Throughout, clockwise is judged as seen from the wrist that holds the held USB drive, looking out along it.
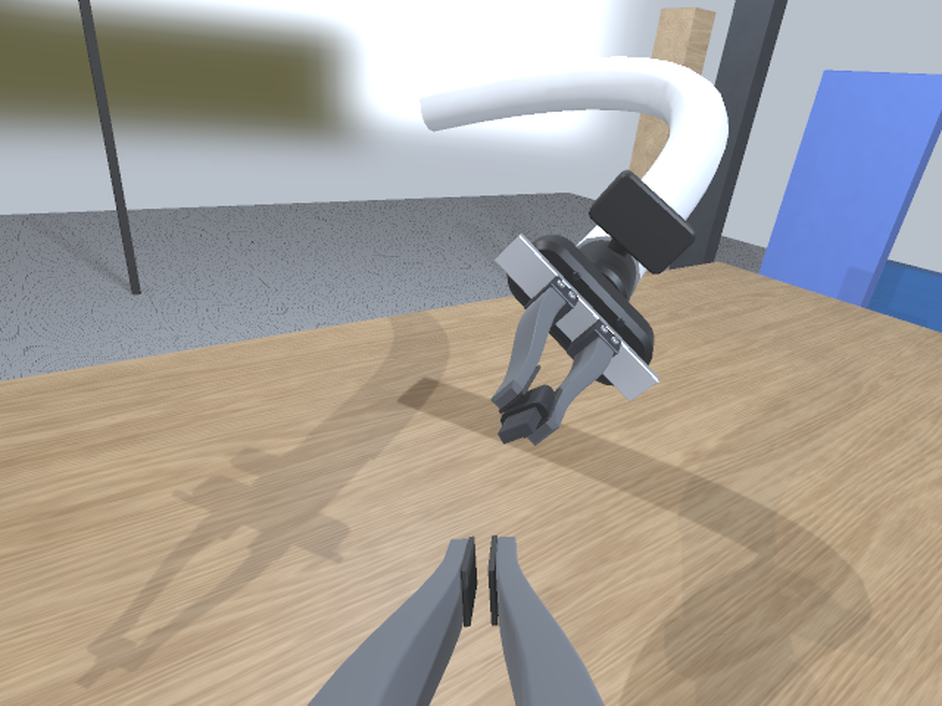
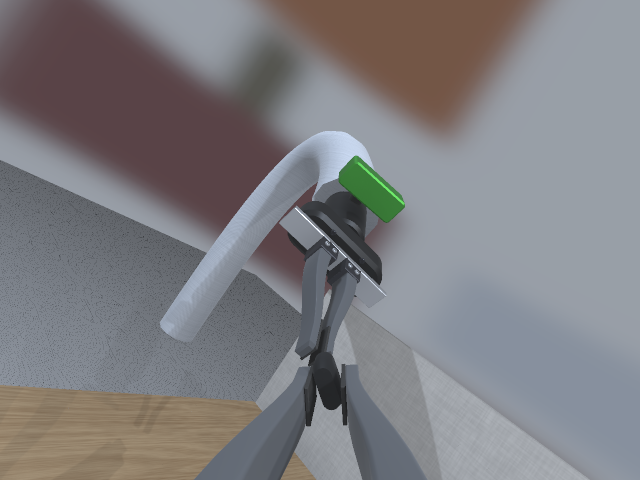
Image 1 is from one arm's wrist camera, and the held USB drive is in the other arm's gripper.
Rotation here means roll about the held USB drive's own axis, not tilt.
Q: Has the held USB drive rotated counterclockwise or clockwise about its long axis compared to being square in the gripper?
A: Counterclockwise

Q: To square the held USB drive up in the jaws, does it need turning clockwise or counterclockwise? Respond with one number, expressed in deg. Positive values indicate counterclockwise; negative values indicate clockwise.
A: -16

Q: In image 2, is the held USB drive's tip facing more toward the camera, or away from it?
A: Away
